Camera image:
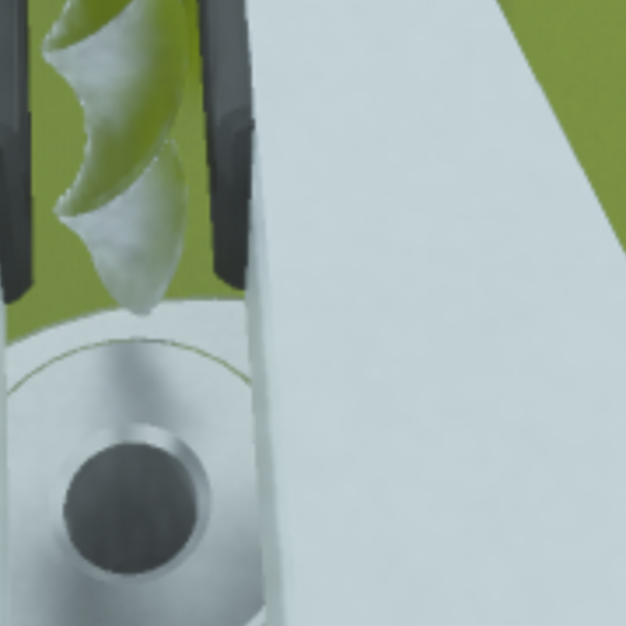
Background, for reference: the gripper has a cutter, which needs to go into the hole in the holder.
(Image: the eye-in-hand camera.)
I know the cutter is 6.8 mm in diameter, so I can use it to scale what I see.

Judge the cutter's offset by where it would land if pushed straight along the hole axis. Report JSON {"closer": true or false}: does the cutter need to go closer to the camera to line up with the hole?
{"closer": true}
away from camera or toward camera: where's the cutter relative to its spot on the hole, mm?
away from camera, 10.0 mm
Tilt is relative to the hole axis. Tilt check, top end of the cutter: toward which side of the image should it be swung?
Left
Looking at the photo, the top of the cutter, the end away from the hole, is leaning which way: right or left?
right
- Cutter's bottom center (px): (123, 260)
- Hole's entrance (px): (130, 502)
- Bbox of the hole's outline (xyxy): [62, 437, 197, 569]
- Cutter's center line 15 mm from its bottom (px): (118, 131)
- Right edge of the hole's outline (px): (197, 491)
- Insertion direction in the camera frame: [-0.01, 0.59, 0.80]
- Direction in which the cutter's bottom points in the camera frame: [-0.04, 0.58, 0.81]
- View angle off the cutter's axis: 24 degrees
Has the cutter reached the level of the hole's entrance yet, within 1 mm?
No
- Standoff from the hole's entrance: 8.3 mm
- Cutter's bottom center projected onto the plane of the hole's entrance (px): (131, 323)
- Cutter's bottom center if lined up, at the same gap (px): (121, 445)
